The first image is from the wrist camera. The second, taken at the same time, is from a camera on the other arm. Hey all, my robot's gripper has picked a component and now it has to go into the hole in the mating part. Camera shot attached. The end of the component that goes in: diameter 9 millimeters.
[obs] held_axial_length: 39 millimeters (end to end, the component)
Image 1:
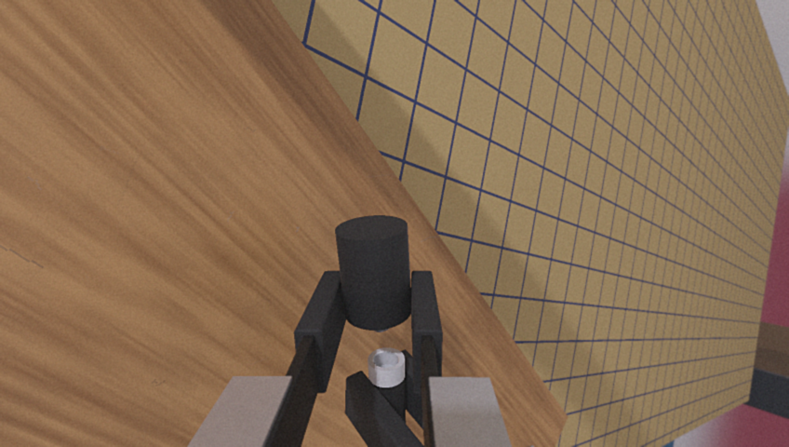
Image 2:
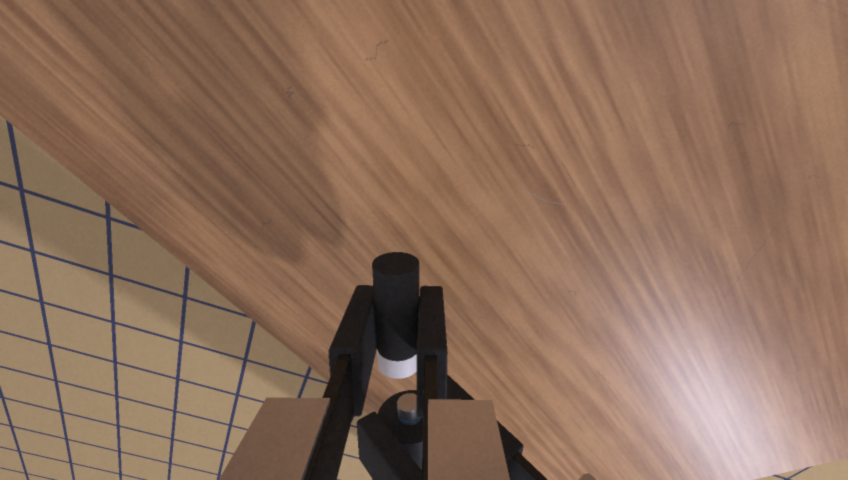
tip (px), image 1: (379, 325)
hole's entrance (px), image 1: (386, 358)
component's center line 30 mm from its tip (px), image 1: (373, 251)
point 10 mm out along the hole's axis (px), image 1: (385, 336)
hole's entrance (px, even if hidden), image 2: (399, 363)
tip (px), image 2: (409, 402)
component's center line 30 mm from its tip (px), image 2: (414, 458)
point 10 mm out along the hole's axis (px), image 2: (399, 384)
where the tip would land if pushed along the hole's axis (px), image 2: (408, 366)
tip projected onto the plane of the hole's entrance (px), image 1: (381, 364)
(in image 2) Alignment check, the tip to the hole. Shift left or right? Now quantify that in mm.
left, 3.1 mm
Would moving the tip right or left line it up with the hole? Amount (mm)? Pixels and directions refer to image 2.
left, 3.1 mm
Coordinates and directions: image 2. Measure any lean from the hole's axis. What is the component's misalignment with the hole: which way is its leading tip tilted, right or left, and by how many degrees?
Left, 3 degrees
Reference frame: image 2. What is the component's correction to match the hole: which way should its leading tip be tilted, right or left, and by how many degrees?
Right, 3 degrees
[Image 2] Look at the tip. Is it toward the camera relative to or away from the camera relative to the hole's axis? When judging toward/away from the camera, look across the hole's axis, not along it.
toward
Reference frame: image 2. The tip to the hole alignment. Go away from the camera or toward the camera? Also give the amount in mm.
away, 1.8 mm
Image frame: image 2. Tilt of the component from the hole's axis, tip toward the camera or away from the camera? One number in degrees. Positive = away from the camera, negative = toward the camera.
1
